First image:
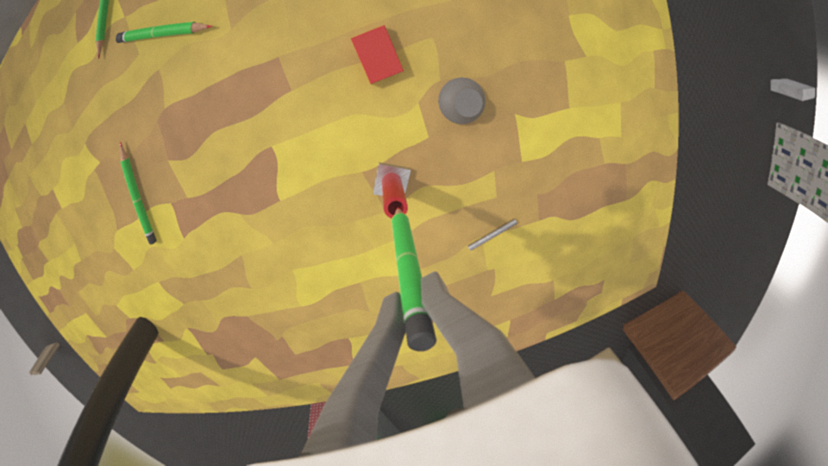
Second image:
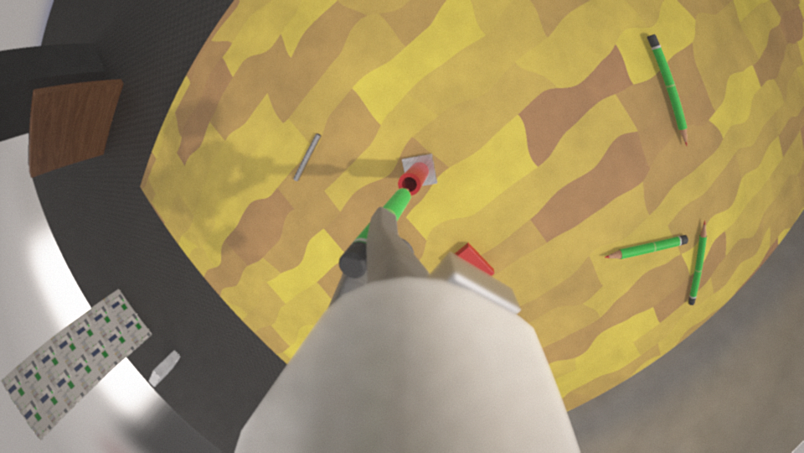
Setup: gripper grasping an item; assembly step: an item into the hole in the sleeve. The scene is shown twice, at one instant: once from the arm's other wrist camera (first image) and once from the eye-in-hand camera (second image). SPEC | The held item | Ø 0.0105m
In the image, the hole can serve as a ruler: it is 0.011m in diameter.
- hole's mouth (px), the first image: [395, 208]
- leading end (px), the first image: [398, 208]
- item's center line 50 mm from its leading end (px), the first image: [405, 248]
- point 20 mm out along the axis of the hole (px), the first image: [397, 221]
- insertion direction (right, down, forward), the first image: [-0.12, -0.48, 0.87]
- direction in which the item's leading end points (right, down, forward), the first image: [-0.12, -0.48, 0.87]
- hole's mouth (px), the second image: [409, 184]
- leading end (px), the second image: [407, 189]
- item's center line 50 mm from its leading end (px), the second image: [391, 211]
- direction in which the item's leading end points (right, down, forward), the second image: [0.19, -0.35, 0.92]
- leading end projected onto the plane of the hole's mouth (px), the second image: [409, 187]
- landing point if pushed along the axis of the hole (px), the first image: [397, 205]

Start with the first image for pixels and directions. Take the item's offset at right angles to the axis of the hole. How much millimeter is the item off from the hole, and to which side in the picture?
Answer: 1.5 mm to the right

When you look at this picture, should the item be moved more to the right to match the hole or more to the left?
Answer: left

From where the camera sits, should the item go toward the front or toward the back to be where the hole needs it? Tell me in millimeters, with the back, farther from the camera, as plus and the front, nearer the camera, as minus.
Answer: +2.0 mm

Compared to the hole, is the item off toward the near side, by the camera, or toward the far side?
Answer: Toward the near side, 2.0 mm.
